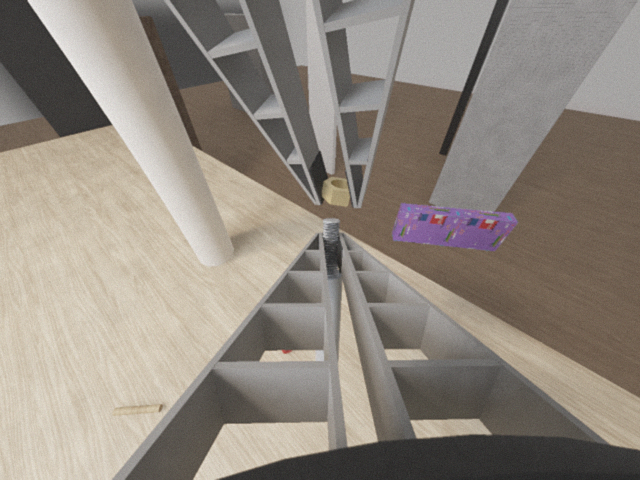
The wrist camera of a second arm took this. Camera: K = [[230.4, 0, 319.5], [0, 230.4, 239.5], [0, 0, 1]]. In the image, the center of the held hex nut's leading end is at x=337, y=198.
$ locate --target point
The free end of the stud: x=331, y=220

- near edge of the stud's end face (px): x=331, y=221
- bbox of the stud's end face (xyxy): [323, 218, 339, 221]
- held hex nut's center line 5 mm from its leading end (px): x=339, y=190
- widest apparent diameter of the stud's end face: 17 px
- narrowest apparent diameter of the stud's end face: 4 px
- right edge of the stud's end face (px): x=339, y=220
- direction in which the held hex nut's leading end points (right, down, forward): [-0.15, 0.78, 0.61]
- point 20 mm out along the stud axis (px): x=332, y=183
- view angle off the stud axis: 77.7°
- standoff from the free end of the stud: 12 mm
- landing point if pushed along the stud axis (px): x=337, y=220
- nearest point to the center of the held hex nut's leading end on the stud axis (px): x=332, y=198
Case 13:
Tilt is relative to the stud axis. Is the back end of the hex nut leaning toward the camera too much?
Yes
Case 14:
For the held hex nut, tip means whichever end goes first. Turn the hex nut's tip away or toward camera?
toward
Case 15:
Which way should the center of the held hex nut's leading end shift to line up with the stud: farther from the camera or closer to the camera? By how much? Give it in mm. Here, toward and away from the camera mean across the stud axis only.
Unclear from this view: probably between 1 mm closer and 11 mm farther. I'd look again from closer, or from another side.
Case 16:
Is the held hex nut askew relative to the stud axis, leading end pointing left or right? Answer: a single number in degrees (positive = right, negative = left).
-8.8
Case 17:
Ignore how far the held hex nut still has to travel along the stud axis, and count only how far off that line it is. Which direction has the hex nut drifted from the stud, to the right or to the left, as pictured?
It has drifted to the right.
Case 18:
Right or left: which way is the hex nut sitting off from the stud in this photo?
right
